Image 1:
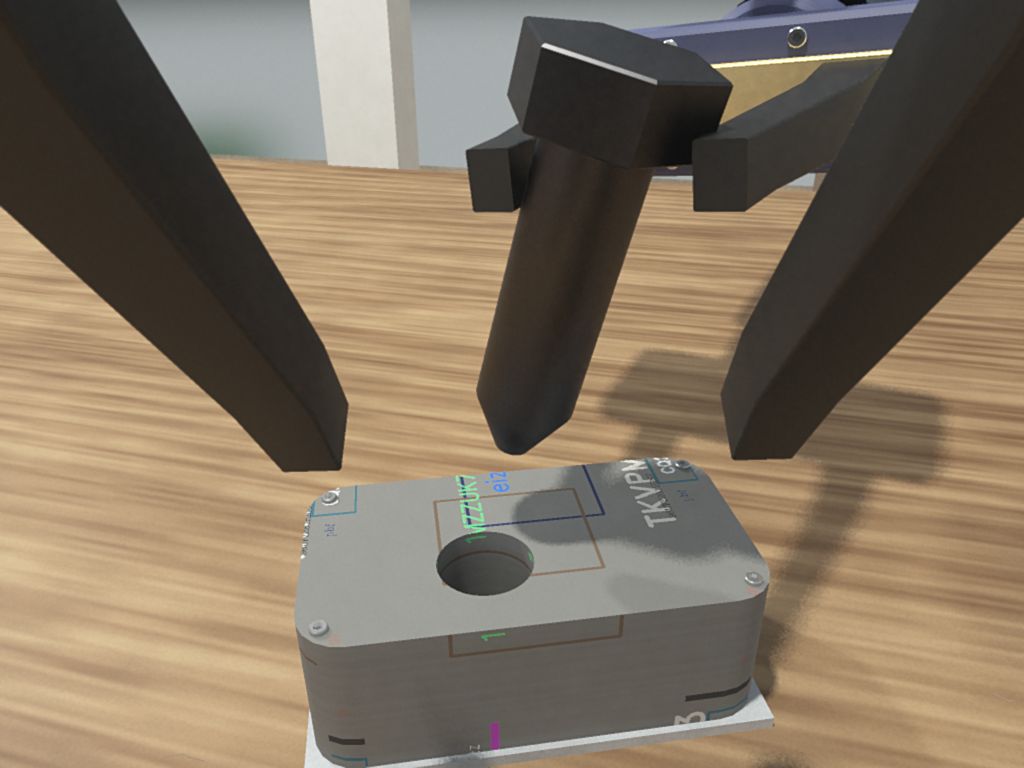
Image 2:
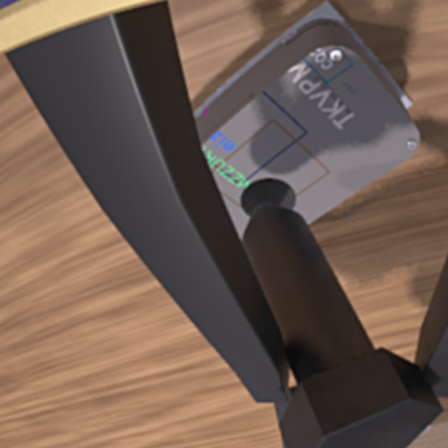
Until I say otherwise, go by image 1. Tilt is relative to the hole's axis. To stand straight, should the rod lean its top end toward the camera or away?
away
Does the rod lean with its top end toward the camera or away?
toward
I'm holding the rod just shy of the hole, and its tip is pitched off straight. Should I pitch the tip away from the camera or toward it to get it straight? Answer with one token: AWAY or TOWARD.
TOWARD
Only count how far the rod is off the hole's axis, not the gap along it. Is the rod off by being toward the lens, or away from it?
Away from the lens, 12.2 mm.
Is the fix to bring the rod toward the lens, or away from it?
Toward the lens, 12.2 mm.
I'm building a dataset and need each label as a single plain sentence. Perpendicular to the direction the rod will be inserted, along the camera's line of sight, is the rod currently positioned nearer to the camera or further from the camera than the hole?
It is positioned further from the camera.
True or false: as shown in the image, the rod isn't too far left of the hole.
True
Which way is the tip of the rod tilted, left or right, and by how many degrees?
Left, 13 degrees
